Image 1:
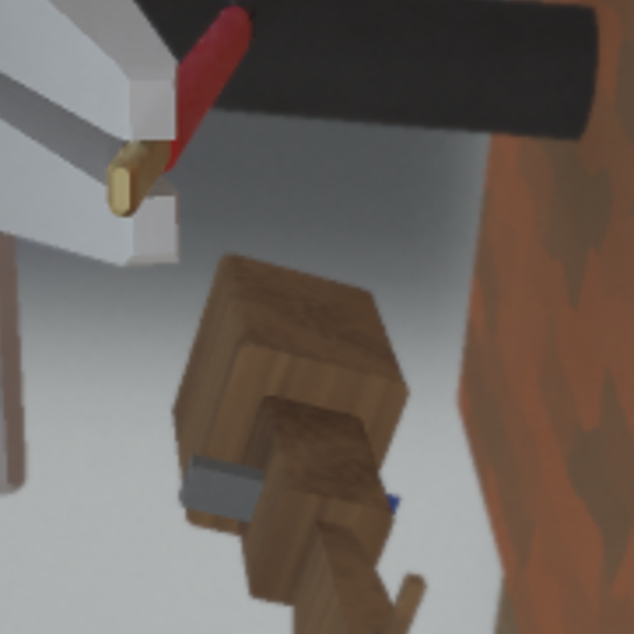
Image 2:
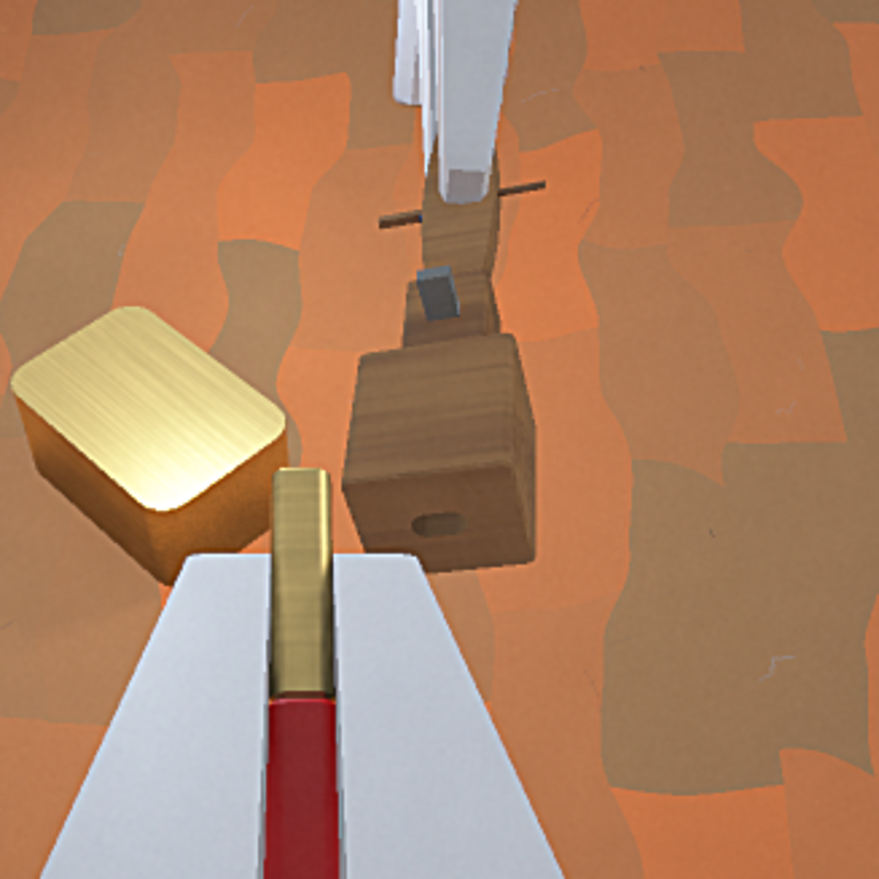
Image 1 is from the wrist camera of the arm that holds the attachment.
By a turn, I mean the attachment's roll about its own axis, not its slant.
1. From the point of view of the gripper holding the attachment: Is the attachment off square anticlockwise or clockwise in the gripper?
clockwise
